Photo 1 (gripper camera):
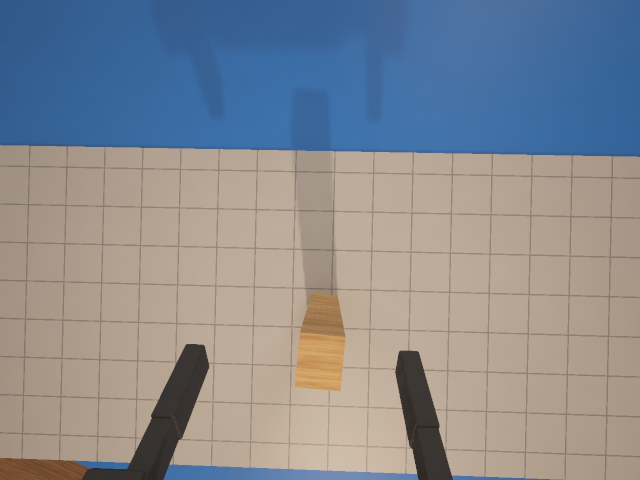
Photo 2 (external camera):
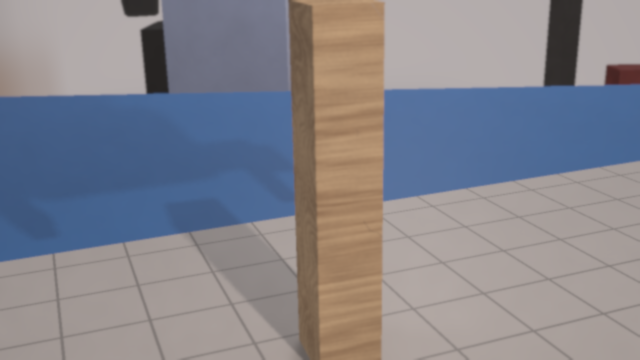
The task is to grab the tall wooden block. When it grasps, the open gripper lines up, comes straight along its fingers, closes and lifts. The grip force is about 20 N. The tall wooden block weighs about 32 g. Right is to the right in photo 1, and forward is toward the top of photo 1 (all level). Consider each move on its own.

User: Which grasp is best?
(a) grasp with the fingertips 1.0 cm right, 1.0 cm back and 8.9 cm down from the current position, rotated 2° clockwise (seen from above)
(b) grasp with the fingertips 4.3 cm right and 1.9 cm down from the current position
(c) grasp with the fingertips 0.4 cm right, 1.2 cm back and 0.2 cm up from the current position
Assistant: (a)

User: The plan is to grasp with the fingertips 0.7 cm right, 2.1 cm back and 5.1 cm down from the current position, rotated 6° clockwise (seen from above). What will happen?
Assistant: The fingers miss it, and close on air.

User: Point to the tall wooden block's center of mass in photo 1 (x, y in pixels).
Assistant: (322, 328)

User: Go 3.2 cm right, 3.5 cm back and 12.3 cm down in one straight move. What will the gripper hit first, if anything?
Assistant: The table

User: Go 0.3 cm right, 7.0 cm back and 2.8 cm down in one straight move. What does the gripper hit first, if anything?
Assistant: Nothing
